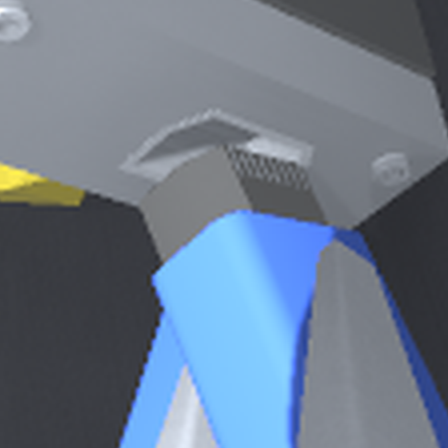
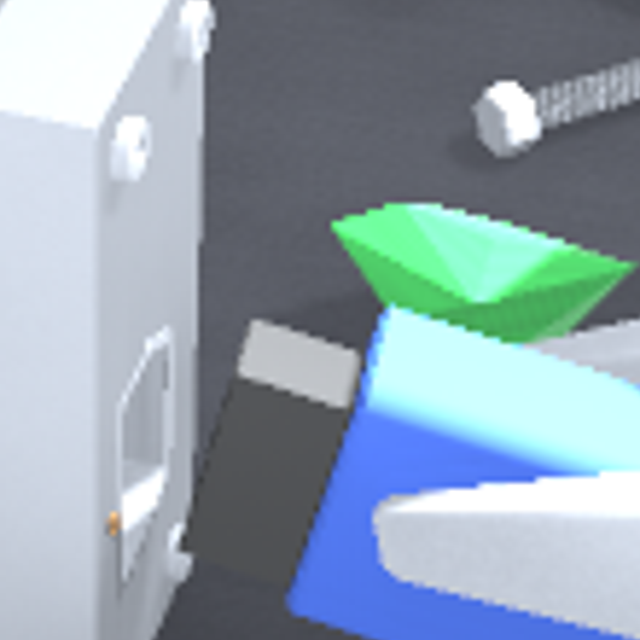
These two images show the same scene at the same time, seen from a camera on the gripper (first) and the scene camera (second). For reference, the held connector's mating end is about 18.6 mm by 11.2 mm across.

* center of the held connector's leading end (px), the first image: (228, 182)
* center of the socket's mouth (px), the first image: (228, 161)
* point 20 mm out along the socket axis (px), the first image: (255, 312)
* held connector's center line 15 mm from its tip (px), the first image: (278, 296)
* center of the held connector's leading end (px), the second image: (217, 421)
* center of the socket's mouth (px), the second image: (144, 452)
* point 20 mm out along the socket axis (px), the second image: (389, 506)
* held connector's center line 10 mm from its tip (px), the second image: (338, 460)
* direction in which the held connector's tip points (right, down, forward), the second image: [-0.95, -0.30, 0.04]
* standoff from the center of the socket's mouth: 5.3 mm
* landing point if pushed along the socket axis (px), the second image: (153, 407)
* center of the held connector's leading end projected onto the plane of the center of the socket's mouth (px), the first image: (221, 143)
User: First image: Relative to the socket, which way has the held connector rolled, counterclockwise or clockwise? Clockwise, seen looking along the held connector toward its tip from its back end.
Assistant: clockwise
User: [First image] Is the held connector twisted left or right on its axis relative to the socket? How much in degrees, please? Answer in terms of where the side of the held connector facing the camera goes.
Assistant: right, 5°
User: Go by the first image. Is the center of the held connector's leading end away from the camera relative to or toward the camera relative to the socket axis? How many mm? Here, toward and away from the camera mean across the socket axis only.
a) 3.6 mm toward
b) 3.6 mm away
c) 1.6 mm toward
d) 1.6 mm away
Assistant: a
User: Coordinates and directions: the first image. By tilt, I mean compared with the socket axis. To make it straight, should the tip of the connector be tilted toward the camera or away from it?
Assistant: The tip should be tilted 5° away from the camera.
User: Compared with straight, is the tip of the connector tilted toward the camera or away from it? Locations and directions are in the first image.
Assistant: The tip is tilted 5° toward the camera.
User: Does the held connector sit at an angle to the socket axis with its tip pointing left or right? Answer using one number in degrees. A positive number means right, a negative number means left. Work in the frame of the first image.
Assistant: -12
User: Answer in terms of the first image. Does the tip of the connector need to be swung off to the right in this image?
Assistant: Yes.
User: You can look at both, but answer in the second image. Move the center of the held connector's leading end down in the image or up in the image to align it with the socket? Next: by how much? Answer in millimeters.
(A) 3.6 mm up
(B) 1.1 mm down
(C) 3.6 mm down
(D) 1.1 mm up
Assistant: C
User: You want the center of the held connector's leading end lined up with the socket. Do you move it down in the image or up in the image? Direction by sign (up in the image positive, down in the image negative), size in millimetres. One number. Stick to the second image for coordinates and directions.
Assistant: -3.6
